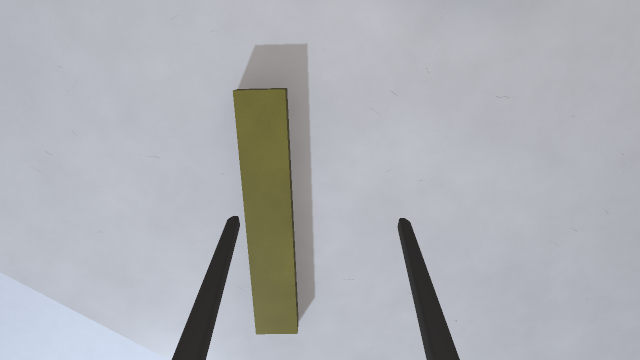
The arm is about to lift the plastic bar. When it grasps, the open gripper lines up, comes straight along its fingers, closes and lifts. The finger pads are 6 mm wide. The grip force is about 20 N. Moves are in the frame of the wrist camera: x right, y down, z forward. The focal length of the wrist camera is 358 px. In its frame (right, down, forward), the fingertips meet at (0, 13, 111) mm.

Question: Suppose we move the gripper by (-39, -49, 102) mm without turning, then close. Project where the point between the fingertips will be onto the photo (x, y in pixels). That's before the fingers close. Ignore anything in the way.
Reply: (253, 118)

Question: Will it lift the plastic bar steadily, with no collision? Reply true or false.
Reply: false

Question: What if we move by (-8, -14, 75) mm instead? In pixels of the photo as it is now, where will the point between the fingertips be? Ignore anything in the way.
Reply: (303, 178)

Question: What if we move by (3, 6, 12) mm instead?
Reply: (326, 235)

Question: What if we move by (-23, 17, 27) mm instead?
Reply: (259, 259)

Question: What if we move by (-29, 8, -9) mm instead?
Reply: (216, 253)

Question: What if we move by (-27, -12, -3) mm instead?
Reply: (227, 183)

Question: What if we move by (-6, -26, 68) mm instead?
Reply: (306, 153)

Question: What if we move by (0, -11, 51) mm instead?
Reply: (319, 185)
